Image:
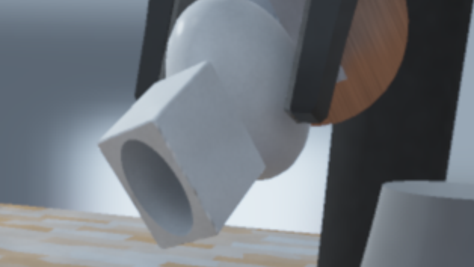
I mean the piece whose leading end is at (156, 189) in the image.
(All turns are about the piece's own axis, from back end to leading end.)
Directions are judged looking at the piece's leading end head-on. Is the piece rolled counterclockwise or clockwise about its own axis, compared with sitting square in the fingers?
counterclockwise
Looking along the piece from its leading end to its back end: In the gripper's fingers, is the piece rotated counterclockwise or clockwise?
counterclockwise
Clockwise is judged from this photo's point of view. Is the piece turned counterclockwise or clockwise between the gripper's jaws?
counterclockwise
